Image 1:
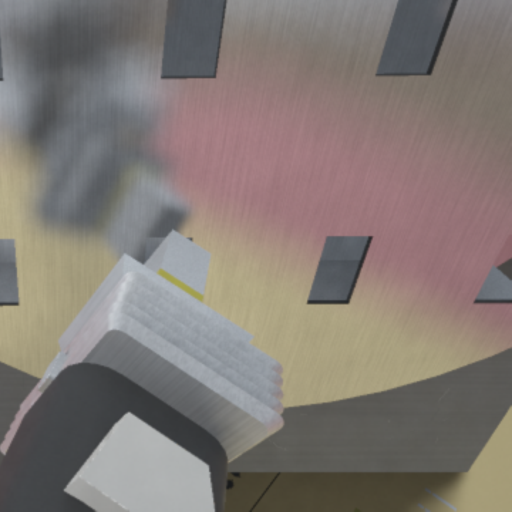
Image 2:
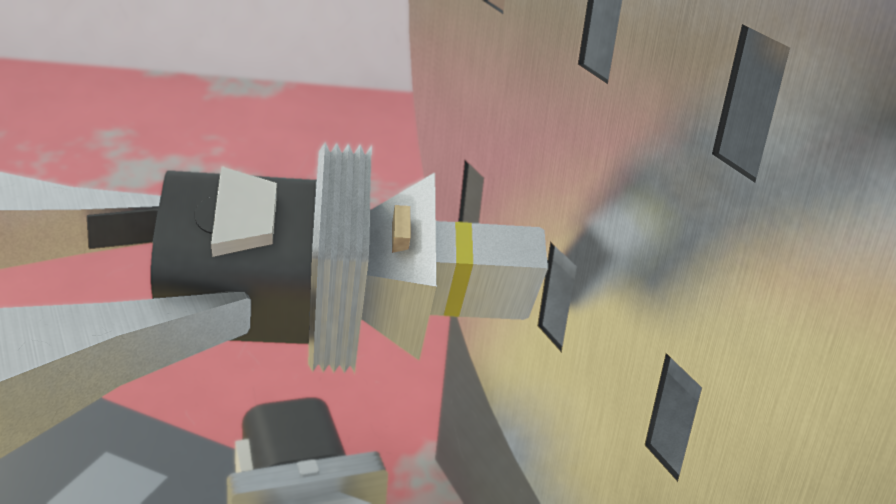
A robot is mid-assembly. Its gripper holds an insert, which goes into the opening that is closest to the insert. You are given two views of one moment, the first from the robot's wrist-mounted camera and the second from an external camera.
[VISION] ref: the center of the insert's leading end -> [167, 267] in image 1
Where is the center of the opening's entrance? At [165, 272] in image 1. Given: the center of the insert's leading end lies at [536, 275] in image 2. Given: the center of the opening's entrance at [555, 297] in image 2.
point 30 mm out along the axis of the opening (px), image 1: [189, 359]
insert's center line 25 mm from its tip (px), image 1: [147, 335]
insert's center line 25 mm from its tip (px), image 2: [431, 269]
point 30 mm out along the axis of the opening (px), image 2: [443, 317]
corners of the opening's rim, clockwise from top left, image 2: [550, 241], [576, 266], [561, 353], [537, 325]
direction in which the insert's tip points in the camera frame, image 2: [0.99, 0.06, 0.12]
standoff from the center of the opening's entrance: 5.8 mm
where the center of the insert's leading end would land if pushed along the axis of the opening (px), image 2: [557, 271]
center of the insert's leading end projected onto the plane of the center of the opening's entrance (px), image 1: [163, 253]
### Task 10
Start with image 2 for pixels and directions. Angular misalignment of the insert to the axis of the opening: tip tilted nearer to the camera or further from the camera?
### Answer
nearer
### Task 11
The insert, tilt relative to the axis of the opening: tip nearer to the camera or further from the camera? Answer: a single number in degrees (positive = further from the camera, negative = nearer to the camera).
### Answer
-16
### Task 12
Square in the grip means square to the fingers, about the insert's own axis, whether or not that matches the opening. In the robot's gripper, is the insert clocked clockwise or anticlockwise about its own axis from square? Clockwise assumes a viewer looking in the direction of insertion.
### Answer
clockwise
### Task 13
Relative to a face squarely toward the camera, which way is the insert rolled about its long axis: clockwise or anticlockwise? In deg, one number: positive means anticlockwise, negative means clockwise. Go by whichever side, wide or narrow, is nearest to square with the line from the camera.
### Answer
33
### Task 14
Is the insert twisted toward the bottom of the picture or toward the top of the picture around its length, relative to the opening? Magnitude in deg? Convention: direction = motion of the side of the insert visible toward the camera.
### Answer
26° down
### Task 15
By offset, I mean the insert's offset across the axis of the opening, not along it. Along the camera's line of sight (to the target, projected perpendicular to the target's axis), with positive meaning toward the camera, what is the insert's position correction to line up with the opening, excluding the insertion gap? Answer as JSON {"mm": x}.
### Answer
{"mm": -3.0}
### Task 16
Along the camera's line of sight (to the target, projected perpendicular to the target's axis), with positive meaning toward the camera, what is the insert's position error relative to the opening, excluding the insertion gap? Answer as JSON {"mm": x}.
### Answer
{"mm": 3.0}
